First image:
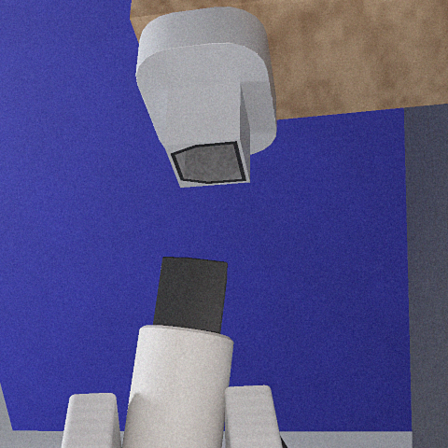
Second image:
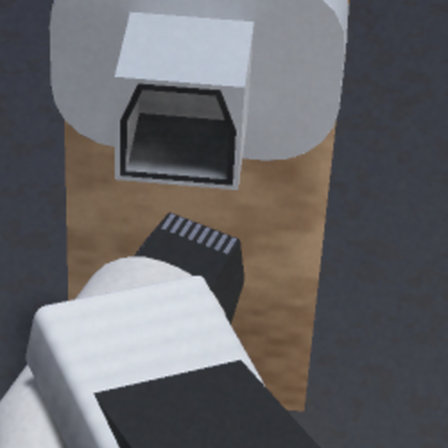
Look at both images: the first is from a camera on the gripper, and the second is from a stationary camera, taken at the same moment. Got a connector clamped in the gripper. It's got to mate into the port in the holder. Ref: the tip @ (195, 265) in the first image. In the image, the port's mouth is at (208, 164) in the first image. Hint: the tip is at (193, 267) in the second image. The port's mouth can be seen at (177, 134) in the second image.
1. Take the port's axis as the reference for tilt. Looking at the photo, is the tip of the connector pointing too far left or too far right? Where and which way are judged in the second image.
It's pointing too far right.
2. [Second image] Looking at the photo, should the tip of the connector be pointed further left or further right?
It should be pointed further left.
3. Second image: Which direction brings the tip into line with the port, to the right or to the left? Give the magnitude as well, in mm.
5 mm left
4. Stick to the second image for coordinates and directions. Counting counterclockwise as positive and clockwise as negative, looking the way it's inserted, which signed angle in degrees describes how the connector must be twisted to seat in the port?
10°
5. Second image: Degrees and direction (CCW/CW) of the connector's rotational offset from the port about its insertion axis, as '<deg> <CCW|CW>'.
10 CW
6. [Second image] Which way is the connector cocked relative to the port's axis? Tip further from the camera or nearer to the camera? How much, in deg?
7° further
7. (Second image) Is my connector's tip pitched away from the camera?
Yes.
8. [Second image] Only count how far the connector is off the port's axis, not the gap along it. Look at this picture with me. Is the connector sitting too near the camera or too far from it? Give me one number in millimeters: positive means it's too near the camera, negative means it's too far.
+1 mm
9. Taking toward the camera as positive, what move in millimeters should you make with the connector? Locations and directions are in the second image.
-1 mm
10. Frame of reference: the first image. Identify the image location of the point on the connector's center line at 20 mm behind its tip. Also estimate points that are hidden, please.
(182, 368)
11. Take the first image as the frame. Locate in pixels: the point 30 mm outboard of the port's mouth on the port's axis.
(203, 288)
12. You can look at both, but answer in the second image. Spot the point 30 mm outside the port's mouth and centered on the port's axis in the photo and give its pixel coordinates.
(150, 284)
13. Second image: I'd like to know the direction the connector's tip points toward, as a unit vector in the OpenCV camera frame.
[0.33, -0.53, 0.78]
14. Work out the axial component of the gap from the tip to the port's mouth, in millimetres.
27
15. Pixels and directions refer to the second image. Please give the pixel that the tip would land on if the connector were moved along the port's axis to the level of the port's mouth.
(214, 133)
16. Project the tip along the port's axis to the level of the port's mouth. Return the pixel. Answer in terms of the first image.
(201, 152)
